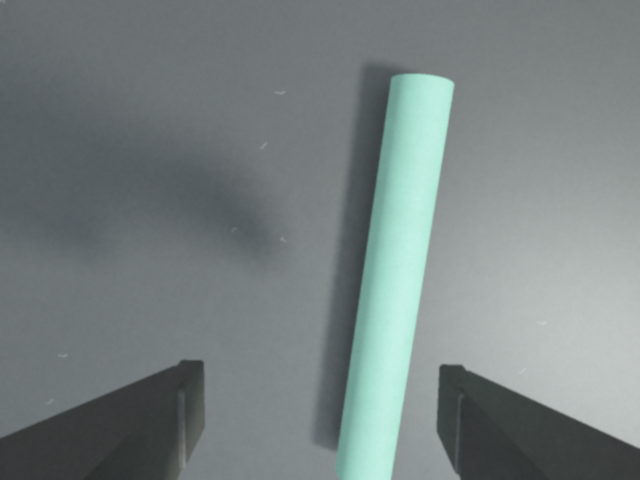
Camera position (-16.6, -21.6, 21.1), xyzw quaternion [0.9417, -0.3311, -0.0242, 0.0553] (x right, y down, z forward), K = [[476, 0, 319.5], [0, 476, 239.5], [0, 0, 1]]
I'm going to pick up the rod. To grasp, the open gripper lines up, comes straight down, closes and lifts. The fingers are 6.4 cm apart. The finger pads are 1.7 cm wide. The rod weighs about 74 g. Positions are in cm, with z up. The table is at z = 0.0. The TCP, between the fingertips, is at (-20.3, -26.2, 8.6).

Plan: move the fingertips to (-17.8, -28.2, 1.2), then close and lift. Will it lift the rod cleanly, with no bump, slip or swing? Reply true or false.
true

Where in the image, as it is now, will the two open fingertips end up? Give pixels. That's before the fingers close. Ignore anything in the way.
(322, 318) and (472, 321)

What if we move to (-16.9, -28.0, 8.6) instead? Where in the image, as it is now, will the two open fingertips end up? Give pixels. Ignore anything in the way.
(343, 370) and (578, 375)

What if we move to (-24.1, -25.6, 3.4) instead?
(153, 384) and (318, 387)

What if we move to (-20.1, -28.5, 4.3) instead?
(279, 386) and (452, 389)

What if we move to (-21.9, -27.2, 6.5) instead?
(203, 419) and (401, 422)

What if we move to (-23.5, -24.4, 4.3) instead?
(137, 359) and (312, 362)

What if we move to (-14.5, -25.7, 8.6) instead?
(357, 251) and (600, 255)

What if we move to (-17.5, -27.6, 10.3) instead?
(316, 403) and (586, 408)
